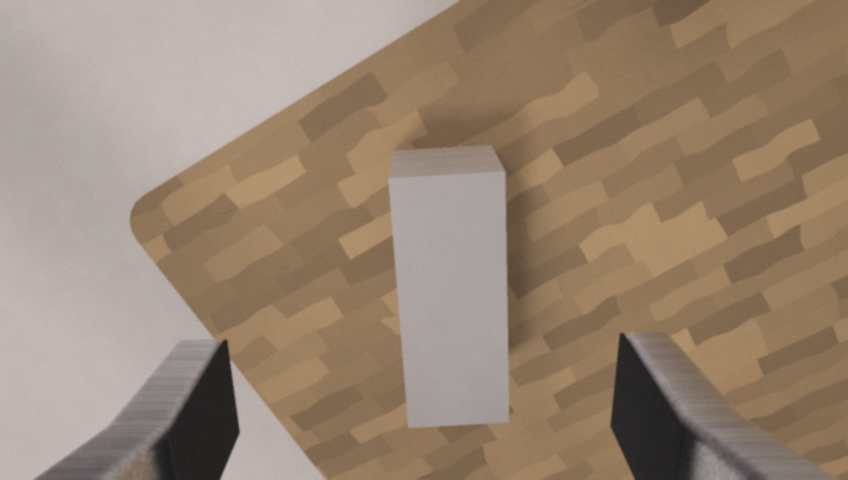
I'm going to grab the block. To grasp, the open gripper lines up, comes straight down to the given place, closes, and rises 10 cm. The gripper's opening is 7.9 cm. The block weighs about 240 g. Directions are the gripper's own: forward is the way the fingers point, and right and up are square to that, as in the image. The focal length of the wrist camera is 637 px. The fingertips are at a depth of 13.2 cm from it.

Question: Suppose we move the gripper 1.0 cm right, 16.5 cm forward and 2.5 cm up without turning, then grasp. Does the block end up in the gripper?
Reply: No.

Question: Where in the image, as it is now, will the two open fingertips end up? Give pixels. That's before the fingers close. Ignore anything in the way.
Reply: (352, 126) and (532, 123)

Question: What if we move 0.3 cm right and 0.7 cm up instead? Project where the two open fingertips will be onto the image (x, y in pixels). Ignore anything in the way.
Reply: (244, 359) and (631, 352)

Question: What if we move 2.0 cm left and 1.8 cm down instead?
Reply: (151, 460) and (515, 453)

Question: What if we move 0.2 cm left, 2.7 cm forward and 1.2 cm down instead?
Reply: (258, 367) and (570, 361)

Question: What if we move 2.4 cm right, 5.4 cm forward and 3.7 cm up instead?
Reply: (363, 153) and (657, 148)

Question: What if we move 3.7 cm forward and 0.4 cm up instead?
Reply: (271, 292) and (574, 287)

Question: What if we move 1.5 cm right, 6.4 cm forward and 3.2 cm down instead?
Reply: (346, 359) and (593, 354)

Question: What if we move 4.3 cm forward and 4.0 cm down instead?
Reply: (289, 423) and (560, 418)

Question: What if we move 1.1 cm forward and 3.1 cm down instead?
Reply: (261, 471) and (590, 465)
